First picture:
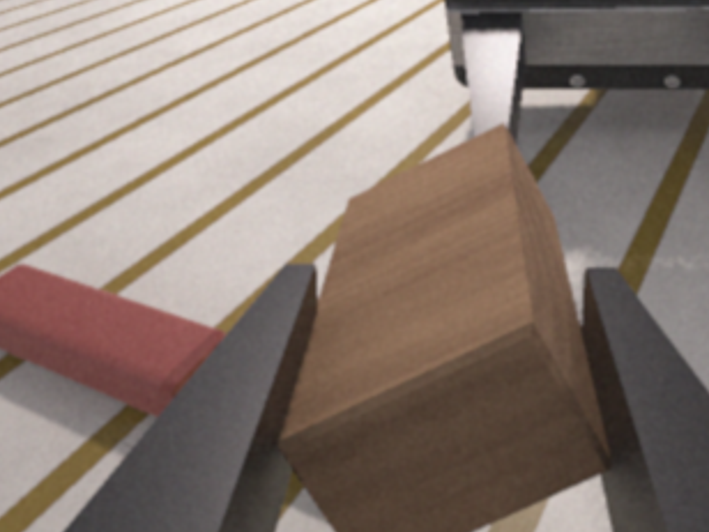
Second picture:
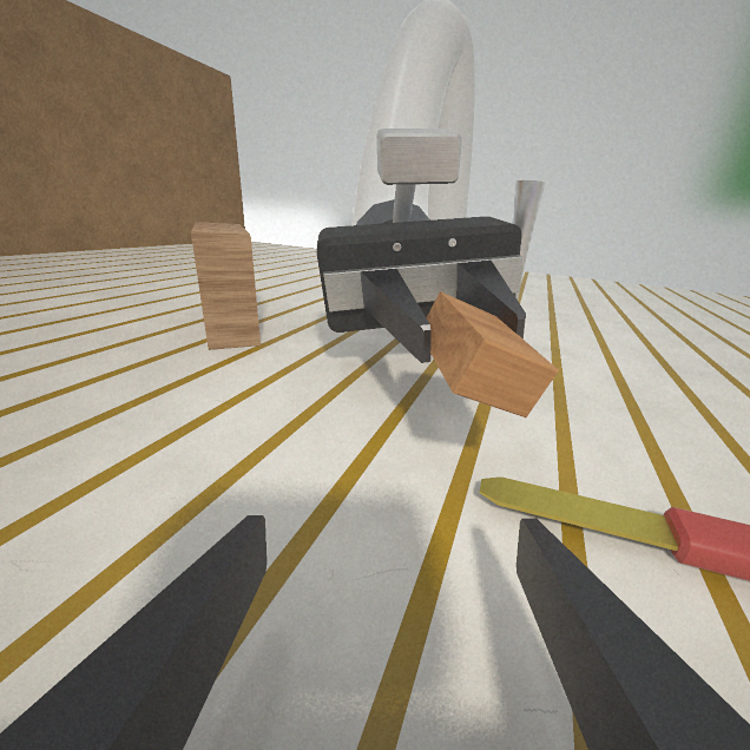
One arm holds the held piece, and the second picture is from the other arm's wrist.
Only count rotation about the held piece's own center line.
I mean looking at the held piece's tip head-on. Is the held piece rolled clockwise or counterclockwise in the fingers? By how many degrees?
clockwise, 29 degrees

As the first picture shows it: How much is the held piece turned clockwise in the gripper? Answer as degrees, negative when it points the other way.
-29
